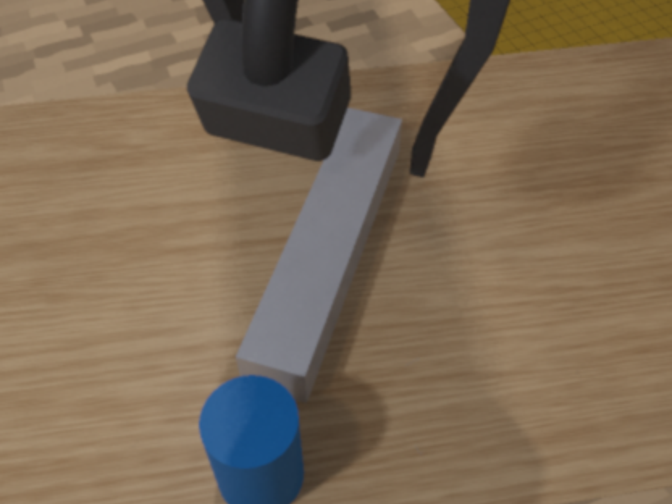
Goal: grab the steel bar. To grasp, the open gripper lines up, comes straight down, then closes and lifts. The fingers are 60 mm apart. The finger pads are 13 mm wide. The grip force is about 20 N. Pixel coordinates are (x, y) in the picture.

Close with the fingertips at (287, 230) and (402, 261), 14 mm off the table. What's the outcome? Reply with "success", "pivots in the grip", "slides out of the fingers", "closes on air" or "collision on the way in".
success
